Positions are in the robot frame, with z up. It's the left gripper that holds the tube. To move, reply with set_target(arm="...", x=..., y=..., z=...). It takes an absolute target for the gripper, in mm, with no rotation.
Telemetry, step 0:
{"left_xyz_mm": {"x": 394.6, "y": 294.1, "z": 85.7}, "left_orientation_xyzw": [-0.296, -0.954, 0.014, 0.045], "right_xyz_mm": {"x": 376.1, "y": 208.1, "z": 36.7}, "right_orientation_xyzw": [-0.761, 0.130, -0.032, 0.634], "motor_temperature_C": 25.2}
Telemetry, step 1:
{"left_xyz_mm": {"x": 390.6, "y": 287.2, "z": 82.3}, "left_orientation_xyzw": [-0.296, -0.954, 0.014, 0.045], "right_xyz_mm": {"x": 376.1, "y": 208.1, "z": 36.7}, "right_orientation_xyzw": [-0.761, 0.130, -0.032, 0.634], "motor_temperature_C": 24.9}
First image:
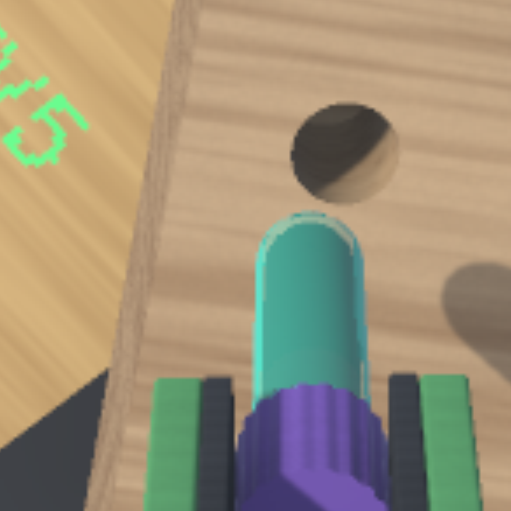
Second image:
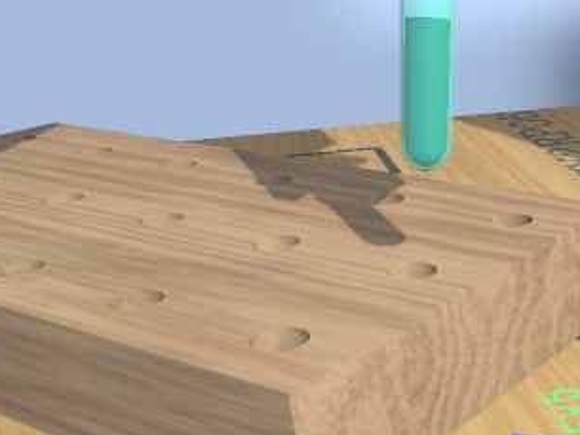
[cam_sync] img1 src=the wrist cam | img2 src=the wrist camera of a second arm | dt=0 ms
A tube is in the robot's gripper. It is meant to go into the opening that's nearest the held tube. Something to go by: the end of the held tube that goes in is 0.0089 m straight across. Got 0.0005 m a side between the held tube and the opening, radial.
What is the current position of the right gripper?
{"x": 376.1, "y": 208.1, "z": 36.7}
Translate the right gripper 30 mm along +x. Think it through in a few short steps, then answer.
Now at {"x": 376.1, "y": 208.1, "z": 36.7}
Move by {"x": 30.0, "y": 0.0, "z": 0.0}
x: 376.1 + 30.0 = 406.1
y: 208.1 + 0.0 = 208.1
z: 36.7 + 0.0 = 36.7
Answer: set_target(arm="right", x=406.1, y=208.1, z=36.7)
